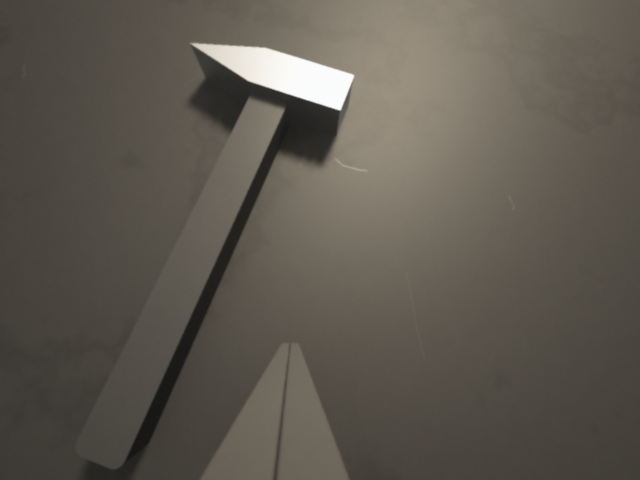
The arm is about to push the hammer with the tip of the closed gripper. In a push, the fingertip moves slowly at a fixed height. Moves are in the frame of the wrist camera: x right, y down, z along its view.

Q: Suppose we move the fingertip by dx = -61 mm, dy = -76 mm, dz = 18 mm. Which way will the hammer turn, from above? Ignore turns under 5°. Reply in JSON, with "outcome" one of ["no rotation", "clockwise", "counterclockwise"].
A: {"outcome": "clockwise"}

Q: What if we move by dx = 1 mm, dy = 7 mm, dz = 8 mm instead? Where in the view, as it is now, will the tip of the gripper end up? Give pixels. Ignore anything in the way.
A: (294, 354)

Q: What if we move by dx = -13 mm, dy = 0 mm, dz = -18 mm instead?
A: (253, 364)
